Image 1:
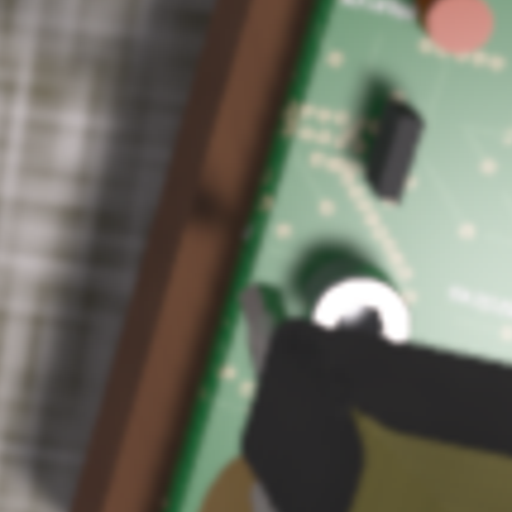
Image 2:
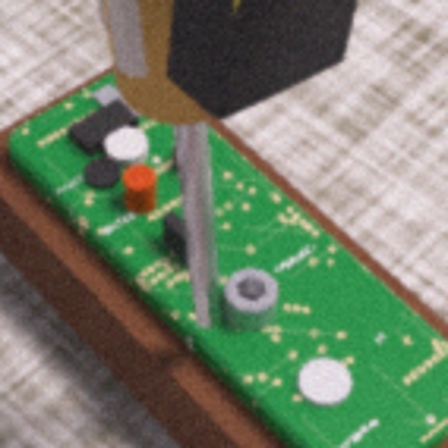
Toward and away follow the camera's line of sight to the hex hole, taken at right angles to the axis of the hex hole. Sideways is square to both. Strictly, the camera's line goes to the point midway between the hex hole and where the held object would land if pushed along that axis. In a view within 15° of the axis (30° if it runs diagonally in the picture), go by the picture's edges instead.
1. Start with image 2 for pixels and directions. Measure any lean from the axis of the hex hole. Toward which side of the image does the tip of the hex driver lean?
Right

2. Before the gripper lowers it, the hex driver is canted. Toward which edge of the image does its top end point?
Left

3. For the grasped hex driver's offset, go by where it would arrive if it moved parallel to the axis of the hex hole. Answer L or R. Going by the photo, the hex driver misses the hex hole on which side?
L

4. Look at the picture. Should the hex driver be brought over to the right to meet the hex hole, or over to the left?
right

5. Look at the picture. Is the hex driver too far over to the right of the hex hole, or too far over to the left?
left

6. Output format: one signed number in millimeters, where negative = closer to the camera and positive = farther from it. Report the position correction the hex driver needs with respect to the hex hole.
5.8

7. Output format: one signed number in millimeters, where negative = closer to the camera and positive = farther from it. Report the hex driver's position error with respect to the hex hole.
-5.8
